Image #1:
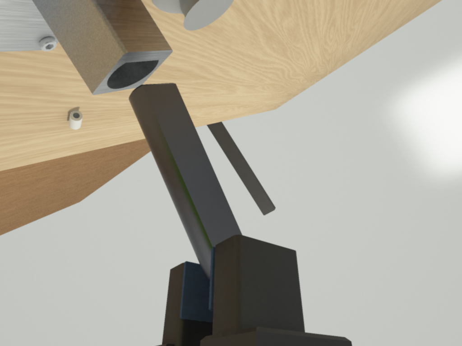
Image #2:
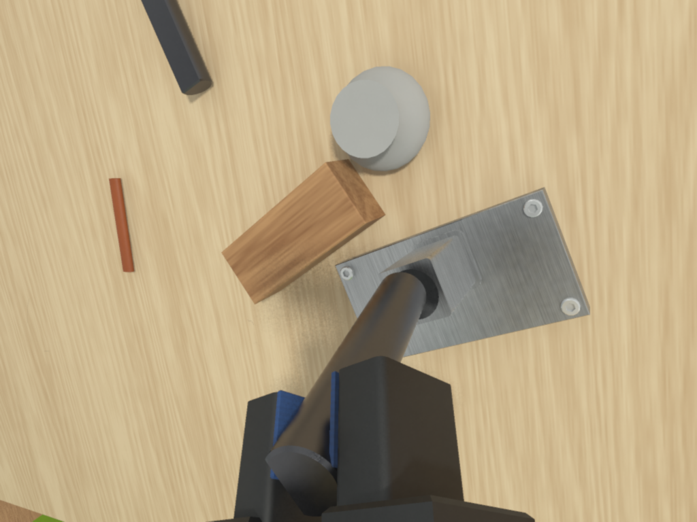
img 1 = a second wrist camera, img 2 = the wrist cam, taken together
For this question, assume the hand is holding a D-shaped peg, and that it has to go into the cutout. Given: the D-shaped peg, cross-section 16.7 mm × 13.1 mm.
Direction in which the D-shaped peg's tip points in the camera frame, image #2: [0.32, -0.35, 0.88]
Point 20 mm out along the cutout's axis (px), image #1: (166, 123)
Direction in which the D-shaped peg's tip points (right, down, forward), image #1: [-0.40, -0.91, 0.04]
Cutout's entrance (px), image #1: (133, 72)
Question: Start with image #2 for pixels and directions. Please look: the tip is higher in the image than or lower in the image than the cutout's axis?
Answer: Higher
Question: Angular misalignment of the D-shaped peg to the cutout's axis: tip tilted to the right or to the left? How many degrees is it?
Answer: 7.4° left
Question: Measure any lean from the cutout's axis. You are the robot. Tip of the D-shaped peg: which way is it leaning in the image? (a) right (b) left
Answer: b
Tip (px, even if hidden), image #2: (402, 293)
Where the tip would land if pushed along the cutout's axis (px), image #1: (140, 71)
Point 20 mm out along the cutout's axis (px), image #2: (393, 313)
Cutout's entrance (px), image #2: (412, 294)
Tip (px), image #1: (151, 89)
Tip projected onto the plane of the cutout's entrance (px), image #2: (409, 287)
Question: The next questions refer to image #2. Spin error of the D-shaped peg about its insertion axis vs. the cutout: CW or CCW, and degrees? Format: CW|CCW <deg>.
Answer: CCW 6.7
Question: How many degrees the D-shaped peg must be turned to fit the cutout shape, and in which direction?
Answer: 6.7° clockwise
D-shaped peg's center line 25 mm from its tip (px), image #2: (384, 327)
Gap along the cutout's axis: 7.3 mm
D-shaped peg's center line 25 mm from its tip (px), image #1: (181, 157)
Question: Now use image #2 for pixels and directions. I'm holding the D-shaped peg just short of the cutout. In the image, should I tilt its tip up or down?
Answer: Down
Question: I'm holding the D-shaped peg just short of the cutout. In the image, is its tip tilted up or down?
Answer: Up
